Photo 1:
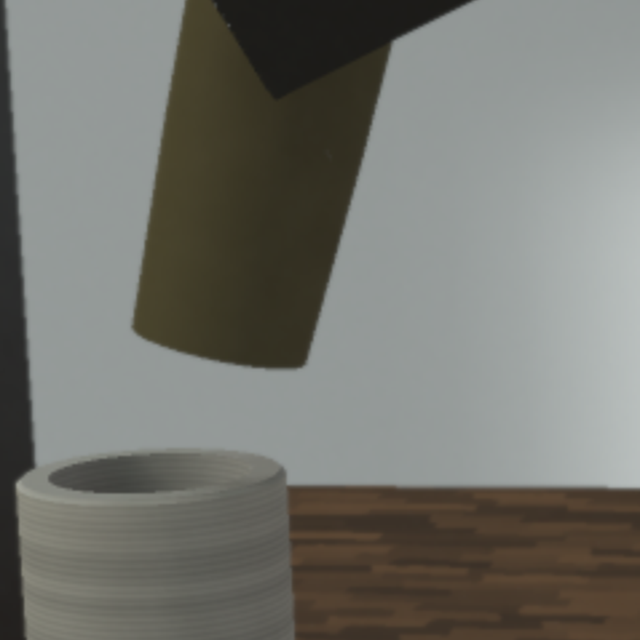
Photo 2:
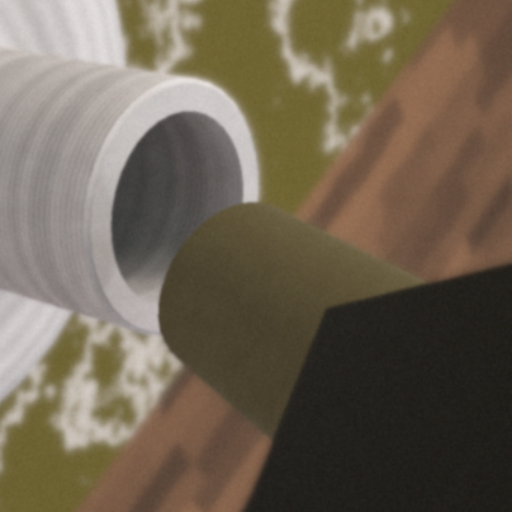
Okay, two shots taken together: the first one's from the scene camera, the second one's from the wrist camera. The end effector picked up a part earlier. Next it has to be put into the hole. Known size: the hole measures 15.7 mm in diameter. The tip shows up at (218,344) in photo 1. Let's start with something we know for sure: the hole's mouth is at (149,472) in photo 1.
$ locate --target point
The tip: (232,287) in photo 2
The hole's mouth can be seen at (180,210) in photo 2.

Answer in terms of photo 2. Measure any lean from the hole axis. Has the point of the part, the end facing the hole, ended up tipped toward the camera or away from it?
Away from it

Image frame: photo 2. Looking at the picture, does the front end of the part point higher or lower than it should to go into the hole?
higher

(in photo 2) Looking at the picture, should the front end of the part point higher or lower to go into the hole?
lower

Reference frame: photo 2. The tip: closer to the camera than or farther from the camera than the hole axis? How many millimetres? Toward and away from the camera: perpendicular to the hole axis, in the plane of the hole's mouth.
Closer, 4.0 mm

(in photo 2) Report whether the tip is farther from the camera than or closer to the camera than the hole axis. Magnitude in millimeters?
Closer, 4.0 mm
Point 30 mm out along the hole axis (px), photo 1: (126,83)
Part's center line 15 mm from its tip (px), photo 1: (260,150)
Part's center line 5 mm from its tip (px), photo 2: (275,315)
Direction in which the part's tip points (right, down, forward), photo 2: [-0.63, -0.45, 0.63]
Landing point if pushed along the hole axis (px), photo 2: (133,260)
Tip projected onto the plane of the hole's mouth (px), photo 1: (225,474)
